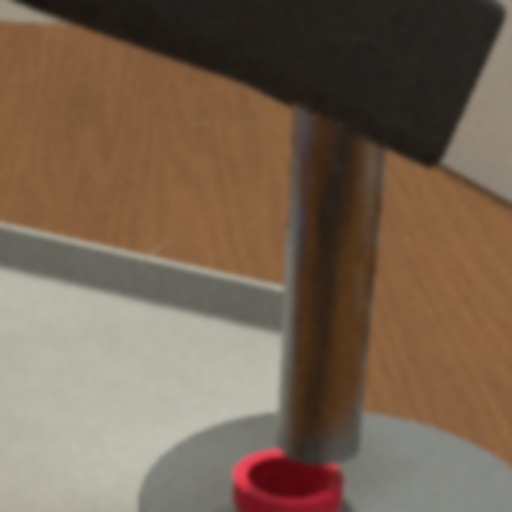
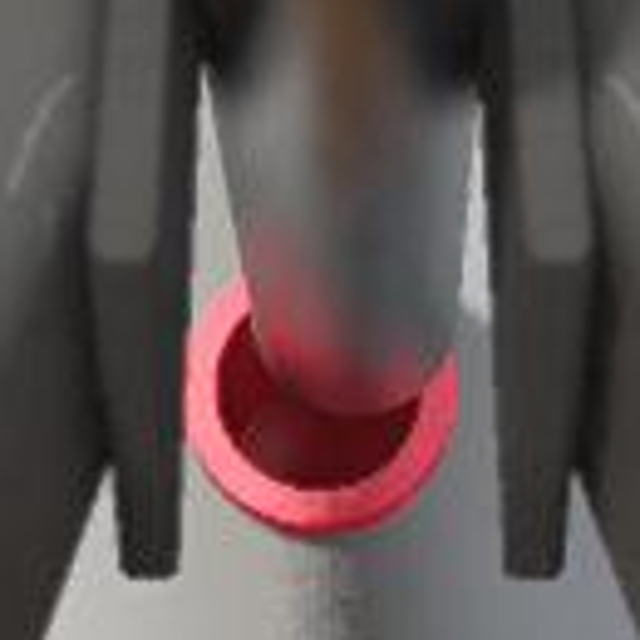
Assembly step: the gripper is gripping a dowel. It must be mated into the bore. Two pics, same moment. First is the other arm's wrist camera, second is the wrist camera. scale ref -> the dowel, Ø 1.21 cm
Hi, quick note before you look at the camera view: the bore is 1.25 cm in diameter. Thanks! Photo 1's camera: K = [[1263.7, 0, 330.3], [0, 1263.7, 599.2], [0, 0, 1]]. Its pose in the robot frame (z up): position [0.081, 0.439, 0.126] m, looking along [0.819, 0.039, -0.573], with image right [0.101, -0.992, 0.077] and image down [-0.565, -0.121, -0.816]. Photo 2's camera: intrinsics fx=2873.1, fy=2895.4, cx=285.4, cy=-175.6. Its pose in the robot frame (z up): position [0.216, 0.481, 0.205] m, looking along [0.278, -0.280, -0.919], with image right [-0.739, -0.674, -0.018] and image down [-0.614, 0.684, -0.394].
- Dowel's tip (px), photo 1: [318, 444]
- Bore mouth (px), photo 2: [317, 385]
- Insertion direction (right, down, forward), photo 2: [0.02, 0.39, 0.92]
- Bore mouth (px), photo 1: [289, 476]
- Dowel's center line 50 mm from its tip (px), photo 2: [340, 23]
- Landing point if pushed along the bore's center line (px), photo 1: [315, 477]
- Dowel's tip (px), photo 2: [354, 310]
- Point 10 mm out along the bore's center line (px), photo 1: [293, 414]
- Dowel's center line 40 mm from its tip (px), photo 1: [337, 161]
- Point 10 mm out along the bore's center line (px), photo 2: [316, 347]
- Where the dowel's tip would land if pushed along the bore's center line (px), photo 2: [354, 332]
